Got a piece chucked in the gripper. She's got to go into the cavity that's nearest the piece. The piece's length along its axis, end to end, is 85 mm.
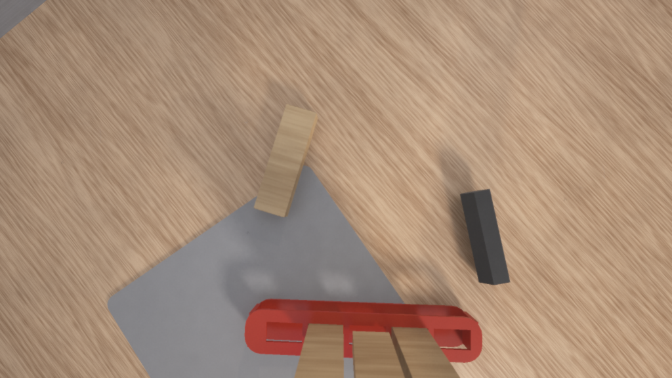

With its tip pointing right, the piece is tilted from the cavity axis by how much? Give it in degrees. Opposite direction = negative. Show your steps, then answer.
Tip at (370, 340)
30 mm back along its center line: (375, 368)
If it were straight, that would be at (376, 368)
The difference has a component of 0.5 px left
At about 1.76 px/mm, that's 0.5 / 1.76 = 0.3 mm
Its tail end leans asin(0.3 / 30) = 1° that way, so its tip points right
=> 1
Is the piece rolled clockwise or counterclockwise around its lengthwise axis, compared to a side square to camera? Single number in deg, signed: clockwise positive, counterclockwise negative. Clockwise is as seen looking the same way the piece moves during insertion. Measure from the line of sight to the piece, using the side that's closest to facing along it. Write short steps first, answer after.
Across its tip, its midline runs from (353, 340) to (388, 341)
Square to the camera, that would run from (353, 343) to (387, 337)
So it's rolled about 12° clockwise
=> 12
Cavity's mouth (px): (367, 335)
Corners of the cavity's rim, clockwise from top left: (349, 325), (386, 326), (385, 346), (349, 345)
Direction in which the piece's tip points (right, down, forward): [0.03, 0.05, 1.00]
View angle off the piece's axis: 27°
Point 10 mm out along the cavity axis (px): (369, 343)
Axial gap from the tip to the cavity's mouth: 7.2 mm
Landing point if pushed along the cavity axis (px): (369, 335)
